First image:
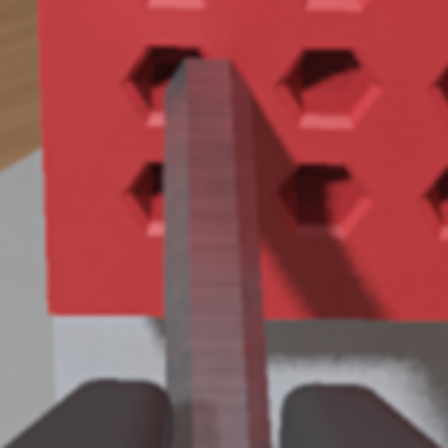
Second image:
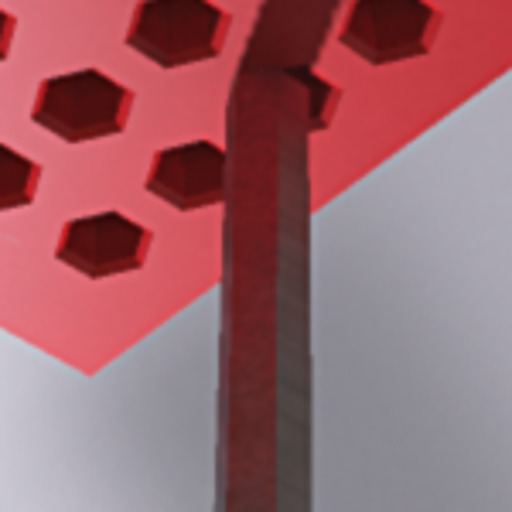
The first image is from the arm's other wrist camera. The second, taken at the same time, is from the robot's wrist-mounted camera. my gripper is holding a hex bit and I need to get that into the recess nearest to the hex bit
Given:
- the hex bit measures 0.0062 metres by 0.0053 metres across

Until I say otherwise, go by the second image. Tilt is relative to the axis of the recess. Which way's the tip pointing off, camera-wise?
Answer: Toward the camera.

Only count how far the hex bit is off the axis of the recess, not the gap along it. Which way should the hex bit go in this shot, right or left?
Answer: It should go right.

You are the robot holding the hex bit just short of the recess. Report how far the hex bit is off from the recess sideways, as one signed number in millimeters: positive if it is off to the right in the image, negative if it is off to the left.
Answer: -2 mm

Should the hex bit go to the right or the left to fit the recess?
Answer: It should go to the right.

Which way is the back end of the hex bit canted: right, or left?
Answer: It's canted left.

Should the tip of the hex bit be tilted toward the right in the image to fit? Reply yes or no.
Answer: no

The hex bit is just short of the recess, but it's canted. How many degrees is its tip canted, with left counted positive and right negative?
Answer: -4°

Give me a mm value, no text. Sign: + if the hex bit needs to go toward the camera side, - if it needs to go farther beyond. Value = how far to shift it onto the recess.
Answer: -2

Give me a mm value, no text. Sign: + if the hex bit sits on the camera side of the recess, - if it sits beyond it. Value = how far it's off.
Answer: 2

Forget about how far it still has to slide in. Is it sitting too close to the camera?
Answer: Yes
